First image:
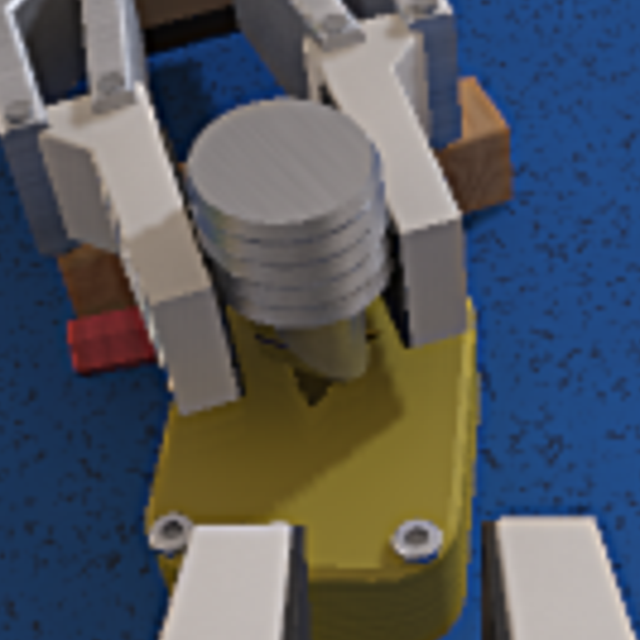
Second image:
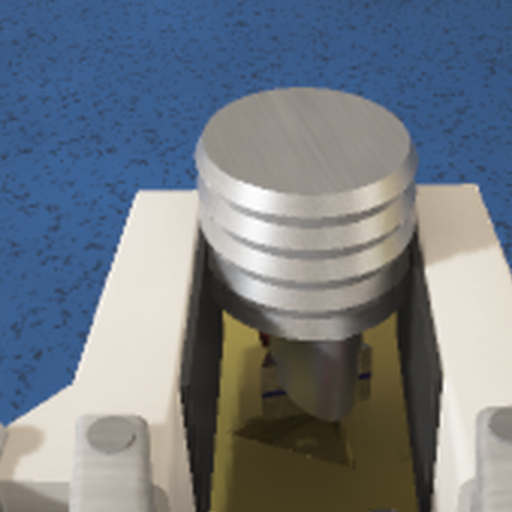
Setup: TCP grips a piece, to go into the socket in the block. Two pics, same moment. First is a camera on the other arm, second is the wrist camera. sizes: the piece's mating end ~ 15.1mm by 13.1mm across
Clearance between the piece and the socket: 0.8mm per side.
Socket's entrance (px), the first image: (319, 355)
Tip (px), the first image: (316, 352)
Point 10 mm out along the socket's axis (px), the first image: (312, 311)
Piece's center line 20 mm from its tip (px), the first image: (299, 260)
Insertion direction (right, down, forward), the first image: [0.08, 0.59, 0.80]
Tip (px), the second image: (308, 391)
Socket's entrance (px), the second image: (303, 423)
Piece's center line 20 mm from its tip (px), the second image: (307, 273)
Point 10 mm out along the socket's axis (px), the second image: (302, 369)
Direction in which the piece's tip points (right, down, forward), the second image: [0.01, 0.86, 0.50]
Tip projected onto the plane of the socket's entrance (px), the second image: (308, 410)
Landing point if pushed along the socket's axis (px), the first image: (319, 368)
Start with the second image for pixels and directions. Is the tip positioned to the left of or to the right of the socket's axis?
Right
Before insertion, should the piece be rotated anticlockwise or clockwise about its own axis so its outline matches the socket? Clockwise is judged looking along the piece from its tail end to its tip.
Clockwise
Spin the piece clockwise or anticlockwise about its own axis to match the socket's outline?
Clockwise
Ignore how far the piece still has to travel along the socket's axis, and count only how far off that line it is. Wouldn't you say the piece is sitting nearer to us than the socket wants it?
No
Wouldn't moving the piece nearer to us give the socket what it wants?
Yes
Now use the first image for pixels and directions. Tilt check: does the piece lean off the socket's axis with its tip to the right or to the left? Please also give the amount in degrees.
1° right
